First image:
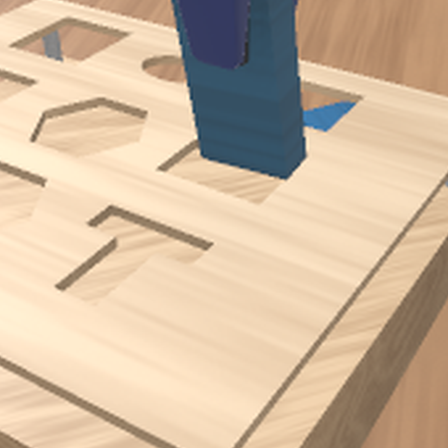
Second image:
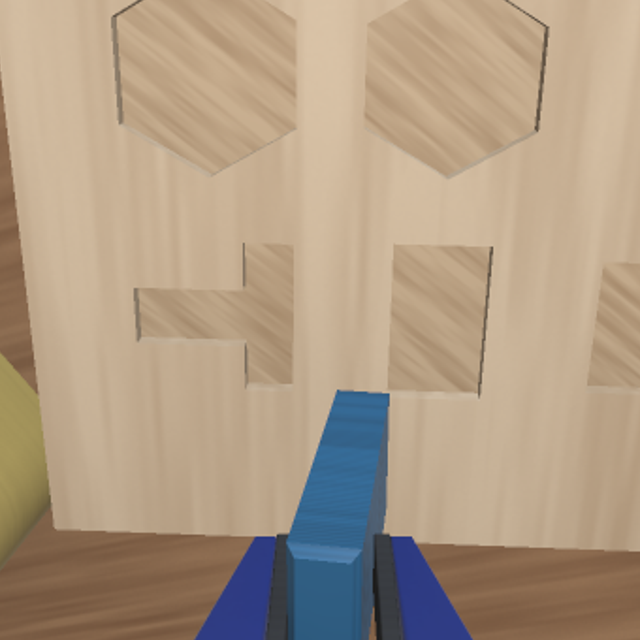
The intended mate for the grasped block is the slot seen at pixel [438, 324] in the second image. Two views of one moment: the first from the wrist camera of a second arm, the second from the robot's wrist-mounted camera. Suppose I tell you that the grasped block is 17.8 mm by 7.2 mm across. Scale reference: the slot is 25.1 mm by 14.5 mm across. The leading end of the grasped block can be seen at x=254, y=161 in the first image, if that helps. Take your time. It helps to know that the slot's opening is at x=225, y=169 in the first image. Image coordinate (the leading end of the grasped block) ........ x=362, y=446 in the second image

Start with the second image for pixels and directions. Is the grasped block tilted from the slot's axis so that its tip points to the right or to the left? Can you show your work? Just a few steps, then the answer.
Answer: Tip at x=362, y=446
30 mm back along its center line: x=331, y=589
If it were straight, that would be at x=363, y=606
The difference has a component of 29.4 px to the left
At about 9.62 px/mm, that's 29.4 / 9.62 = 3.1 mm
Its tail end leans asin(3.1 / 30) = 6° that way, so its tip points to the right
So: right
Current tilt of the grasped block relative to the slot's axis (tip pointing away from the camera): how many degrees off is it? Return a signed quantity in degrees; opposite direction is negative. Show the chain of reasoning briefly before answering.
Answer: If it were straight, the grasped block would be seen about 32° from end-on
It's seen about 29° from end-on
Its tail end leans 32 - 29 = 3° nearer to the camera, so its tip points further from the camera
So: 3
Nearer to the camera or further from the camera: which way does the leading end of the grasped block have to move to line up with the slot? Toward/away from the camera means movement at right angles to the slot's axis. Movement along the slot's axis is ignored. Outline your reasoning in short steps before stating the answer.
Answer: The second image: tip at x=362, y=446, slot at x=438, y=324
The first image: tip at x=254, y=161, slot at x=225, y=169
Let g be the gap along the axis, d the offset away from the second image's camera, and s the offset to the right in the second image
s ≈ -12.8 mm
In the second image it looks 14.3 mm out along the axis: 0.41 g + 0.91 d + 0.13 s = 14.3
In the first image it looks 1.3 mm out along the axis: 0.85 g - 0.23 d + 0.48 s = 1.3
Solving: g = 12.0 mm, d = 12.1 mm
So: nearer
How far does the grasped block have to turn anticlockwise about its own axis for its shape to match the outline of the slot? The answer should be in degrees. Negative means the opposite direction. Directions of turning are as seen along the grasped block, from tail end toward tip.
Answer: -1
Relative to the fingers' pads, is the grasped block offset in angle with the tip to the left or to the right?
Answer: right
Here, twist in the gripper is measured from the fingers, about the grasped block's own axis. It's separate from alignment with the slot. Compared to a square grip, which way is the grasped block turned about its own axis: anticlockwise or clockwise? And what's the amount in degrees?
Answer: 0 degrees
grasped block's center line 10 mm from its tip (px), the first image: x=247, y=114
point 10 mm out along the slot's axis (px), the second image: x=445, y=353
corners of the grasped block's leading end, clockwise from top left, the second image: x=344, y=393, x=383, y=396, x=380, y=498, x=343, y=495
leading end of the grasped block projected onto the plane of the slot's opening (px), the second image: x=362, y=404
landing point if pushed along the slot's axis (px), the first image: x=254, y=216
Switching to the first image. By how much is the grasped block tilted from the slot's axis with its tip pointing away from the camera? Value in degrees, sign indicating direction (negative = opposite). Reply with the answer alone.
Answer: 4
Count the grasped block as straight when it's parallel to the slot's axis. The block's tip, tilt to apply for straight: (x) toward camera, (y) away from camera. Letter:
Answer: x
